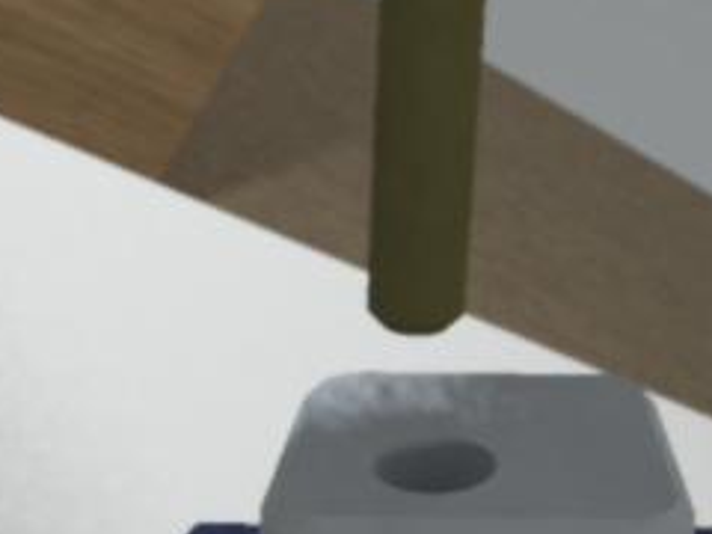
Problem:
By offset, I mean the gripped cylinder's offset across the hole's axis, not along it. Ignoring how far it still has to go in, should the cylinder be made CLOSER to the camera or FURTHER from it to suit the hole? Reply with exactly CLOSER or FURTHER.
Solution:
CLOSER
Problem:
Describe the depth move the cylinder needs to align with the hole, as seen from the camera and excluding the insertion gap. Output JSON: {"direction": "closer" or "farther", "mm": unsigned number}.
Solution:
{"direction": "closer", "mm": 10}
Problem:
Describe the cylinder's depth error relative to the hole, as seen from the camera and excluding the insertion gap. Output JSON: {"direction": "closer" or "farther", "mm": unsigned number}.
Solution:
{"direction": "farther", "mm": 10}
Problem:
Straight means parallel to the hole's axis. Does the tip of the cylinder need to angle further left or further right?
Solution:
Further right
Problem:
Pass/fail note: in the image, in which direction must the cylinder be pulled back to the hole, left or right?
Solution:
Right
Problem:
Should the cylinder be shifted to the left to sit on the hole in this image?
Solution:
No
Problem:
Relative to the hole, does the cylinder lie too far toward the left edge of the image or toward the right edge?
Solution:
It lies too far toward the left edge.
